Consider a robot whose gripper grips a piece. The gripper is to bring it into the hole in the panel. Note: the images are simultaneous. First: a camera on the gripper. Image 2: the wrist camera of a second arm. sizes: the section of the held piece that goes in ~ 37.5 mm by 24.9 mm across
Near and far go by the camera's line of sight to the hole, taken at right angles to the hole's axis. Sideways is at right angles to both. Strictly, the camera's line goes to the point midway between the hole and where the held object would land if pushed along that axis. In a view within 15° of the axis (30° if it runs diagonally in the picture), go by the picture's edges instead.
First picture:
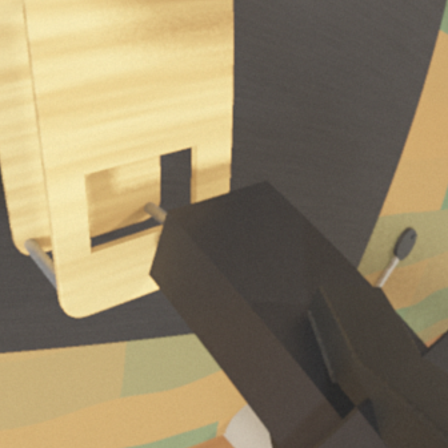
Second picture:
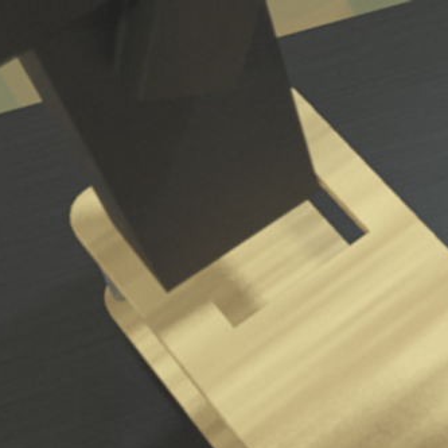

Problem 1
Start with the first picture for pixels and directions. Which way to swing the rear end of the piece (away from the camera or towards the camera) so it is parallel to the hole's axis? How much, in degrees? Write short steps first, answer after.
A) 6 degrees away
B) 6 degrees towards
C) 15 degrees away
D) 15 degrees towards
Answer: If it were straight, the piece would be seen about 47° from end-on
It's seen about 62° from end-on
Its rear end leans 62 - 47 = 15° away from the camera, so its tip points towards the camera
So: D
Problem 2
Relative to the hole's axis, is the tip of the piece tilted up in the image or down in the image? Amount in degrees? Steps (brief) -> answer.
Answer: Tip at x=209, y=226
30 mm back along its center line: x=275, y=300
If it were straight, that would be at x=278, y=277
The difference has a component of 20.9 px down in the image
At about 3.85 px/mm, that's 20.9 / 3.85 = 5.4 mm
Its rear end leans asin(5.4 / 30) = 10° that way, so its tip points up in the image
So: up, 10 degrees
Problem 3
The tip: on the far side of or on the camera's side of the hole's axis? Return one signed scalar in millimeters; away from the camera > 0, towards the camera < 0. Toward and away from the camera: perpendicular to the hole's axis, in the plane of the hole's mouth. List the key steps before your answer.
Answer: The first picture: tip at x=209, y=226, hole at x=145, y=198
The second picture: tip at x=214, y=208, hole at x=268, y=237
Let g be the gap along the axis, d the offset away from the first picture's camera, and s the offset downward in the first picture
s ≈ -4.3 mm
In the first picture it looks 19.8 mm out along the axis: 0.64 g + 0.76 d + 0.02 s = 19.8
In the second picture it looks -10.8 mm across the axis (right is positive): -0.99 d + 0.15 s = -10.8
Solving: g = 18.9 mm, d = 10.3 mm
So: 10.3
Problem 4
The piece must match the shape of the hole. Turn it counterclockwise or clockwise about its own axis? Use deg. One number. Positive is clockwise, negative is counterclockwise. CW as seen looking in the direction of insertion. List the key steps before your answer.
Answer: Across its tip, its midline runs from x=157, y=244 to x=253, y=211
Matched to the hole, that would run from x=156, y=247 to x=254, y=208
So it's rolled about 3° clockwise
So: -3
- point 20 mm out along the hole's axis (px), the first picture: x=182, y=226
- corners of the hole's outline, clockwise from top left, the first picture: x=84, y=174, x=197, y=145, x=195, y=219, x=90, y=253
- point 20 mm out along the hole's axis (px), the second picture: x=266, y=191
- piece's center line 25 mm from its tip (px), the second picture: x=176, y=118
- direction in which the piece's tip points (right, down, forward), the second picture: [0.22, 0.57, 0.80]
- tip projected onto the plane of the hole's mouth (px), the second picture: x=220, y=250
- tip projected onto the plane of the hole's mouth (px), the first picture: x=173, y=201
